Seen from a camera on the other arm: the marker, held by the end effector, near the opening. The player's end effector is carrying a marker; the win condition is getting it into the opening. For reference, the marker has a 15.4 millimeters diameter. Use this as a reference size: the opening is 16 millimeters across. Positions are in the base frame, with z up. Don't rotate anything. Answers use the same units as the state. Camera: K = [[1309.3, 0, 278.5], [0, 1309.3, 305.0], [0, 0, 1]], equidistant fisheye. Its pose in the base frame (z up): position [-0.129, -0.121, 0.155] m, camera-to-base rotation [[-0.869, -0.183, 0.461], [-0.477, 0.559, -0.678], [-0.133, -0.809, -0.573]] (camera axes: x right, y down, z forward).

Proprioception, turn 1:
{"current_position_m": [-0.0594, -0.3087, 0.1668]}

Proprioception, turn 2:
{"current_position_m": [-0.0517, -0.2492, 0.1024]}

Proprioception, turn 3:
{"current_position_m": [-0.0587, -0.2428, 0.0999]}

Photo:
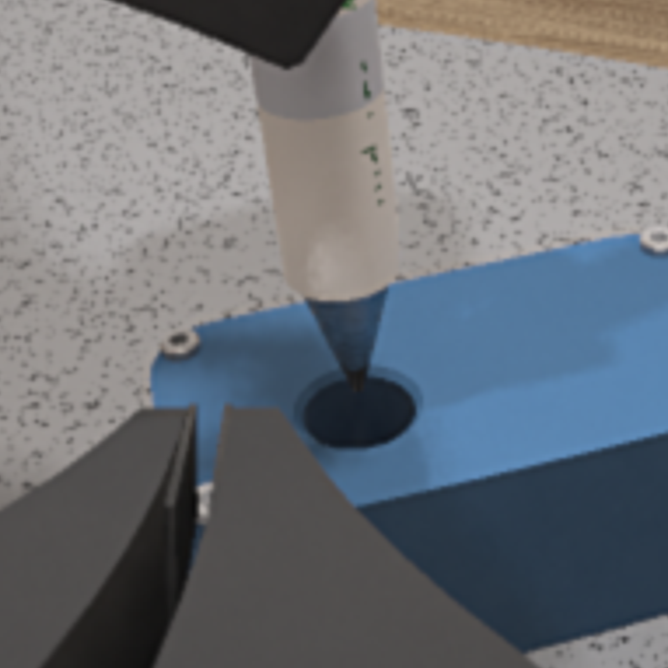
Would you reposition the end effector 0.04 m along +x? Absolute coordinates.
[-0.0187, -0.2428, 0.0999]
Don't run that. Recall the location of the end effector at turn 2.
[-0.0517, -0.2492, 0.1024]
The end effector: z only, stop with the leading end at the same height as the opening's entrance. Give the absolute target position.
[-0.0587, -0.2428, 0.0968]
